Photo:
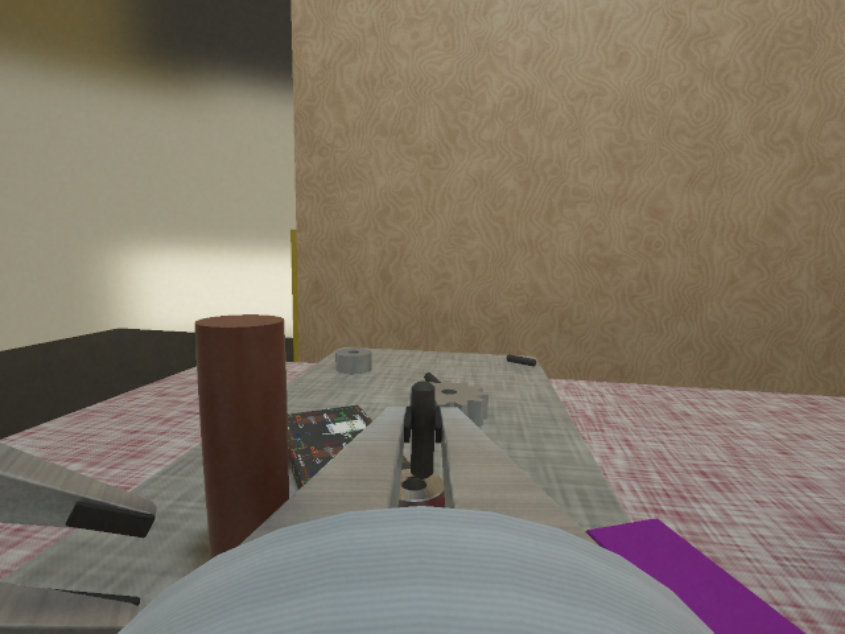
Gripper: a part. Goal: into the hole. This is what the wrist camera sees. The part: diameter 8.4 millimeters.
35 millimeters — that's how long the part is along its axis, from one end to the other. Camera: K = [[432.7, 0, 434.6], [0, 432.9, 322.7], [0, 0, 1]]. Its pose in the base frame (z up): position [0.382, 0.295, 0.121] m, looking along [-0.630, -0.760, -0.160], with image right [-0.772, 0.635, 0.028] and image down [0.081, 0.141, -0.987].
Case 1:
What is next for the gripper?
Move the part 2.9 mm to the left and 0.8 mm away from the viewer. Then guide it straight in.

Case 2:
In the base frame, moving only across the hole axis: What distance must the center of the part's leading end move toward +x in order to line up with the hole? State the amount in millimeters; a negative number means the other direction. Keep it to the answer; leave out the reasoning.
1.8

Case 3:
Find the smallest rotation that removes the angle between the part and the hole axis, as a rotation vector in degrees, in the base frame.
[0, 0, 0]

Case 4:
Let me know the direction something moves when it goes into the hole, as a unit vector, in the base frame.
[0.00, 0.00, -1.00]
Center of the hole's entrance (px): (414, 483)
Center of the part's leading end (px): (422, 475)
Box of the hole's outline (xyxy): [401, 476, 426, 489]
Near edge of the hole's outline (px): (413, 489)
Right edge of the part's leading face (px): (429, 475)
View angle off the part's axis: 61 degrees
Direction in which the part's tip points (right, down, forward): [-0.02, 0.99, 0.16]
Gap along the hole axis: 3.5 mm
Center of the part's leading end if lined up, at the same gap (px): (414, 474)
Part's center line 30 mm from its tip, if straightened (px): (424, 396)
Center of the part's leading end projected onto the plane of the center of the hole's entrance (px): (421, 484)
